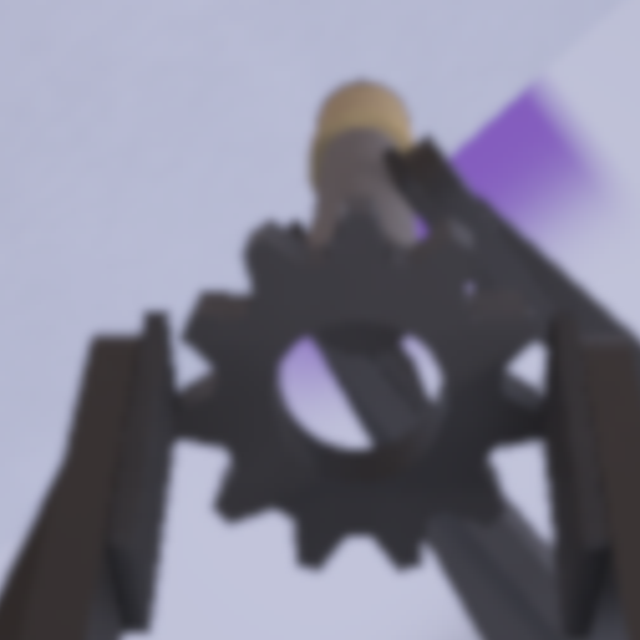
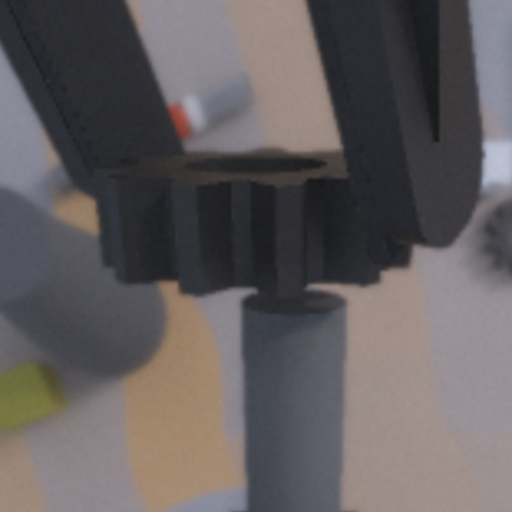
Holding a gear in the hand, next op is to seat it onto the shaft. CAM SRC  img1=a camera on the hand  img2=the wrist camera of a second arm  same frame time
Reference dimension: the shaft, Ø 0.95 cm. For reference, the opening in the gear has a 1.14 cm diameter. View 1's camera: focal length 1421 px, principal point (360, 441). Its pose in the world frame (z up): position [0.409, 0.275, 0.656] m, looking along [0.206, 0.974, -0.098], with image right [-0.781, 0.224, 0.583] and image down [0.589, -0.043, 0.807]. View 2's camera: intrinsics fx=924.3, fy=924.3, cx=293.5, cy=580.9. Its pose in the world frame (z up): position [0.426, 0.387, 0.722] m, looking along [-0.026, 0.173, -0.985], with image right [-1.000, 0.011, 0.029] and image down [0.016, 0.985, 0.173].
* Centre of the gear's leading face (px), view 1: (360, 372)
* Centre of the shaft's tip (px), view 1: (362, 293)
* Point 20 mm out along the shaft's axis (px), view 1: (362, 370)
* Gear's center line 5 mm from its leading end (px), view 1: (359, 392)
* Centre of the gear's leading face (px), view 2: (257, 261)
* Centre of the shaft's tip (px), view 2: (293, 300)
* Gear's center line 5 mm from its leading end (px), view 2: (256, 196)
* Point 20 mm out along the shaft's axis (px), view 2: (293, 39)
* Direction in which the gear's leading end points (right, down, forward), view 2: [0.01, 0.86, 0.51]
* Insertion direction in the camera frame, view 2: [0.00, 0.86, 0.51]
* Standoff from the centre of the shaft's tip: 4.2 mm
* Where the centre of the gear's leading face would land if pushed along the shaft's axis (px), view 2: (258, 311)
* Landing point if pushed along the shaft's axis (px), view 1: (360, 356)

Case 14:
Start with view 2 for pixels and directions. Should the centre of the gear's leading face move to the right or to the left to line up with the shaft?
Right

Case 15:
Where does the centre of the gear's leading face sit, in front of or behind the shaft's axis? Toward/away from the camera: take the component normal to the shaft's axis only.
In front

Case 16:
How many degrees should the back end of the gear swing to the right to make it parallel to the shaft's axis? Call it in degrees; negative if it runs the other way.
0.5

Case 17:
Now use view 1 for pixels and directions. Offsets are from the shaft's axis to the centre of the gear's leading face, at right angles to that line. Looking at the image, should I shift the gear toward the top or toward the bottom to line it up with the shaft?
Shift it toward the top of the image.
